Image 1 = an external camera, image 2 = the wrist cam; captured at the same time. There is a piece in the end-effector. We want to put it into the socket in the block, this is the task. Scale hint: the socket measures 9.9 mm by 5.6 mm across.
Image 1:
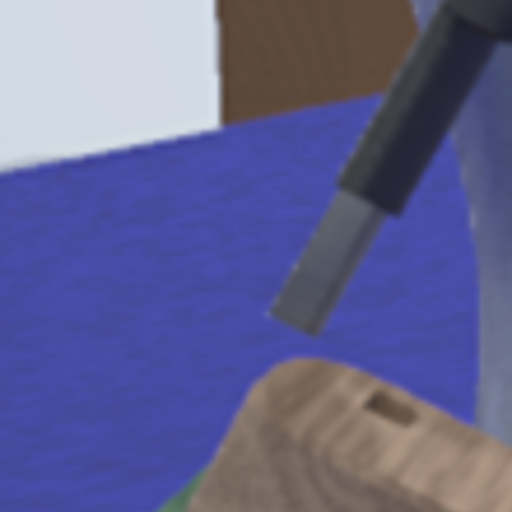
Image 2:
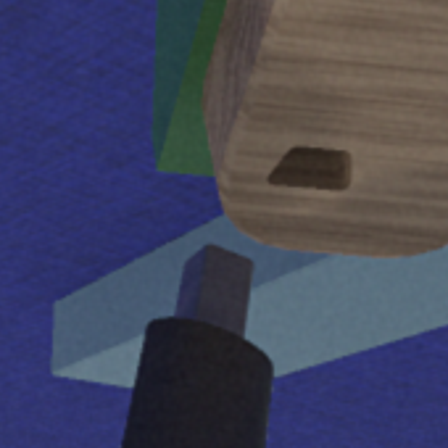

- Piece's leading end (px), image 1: x=293, y=327
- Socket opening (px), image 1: x=391, y=409
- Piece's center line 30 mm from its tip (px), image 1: x=432, y=86
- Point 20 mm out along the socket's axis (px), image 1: x=479, y=248
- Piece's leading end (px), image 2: x=223, y=263
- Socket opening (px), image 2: x=314, y=168
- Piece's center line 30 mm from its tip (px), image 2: x=195, y=440
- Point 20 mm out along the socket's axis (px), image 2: x=347, y=287
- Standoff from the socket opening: 1 mm
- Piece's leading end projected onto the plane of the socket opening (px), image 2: x=222, y=257
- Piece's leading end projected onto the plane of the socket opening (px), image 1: x=288, y=336
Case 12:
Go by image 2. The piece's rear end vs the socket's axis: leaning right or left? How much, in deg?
Left, 11.8°
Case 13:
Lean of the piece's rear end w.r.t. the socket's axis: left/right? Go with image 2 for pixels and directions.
Left
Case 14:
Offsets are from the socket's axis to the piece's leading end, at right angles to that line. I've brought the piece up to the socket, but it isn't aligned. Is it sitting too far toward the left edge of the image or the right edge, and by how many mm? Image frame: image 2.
The left edge, 12 mm
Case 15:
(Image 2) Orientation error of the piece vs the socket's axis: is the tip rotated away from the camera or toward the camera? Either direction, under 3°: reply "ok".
Away
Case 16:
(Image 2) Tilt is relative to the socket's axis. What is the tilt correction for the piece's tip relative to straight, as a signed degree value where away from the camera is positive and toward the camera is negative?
-6.2°
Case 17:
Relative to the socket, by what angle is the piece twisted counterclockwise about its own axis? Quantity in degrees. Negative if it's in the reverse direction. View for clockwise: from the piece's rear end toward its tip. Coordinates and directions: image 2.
-10.1
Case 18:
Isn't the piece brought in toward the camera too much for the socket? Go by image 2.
No
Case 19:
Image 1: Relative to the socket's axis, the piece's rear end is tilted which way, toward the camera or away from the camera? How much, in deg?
Away, 13.2°
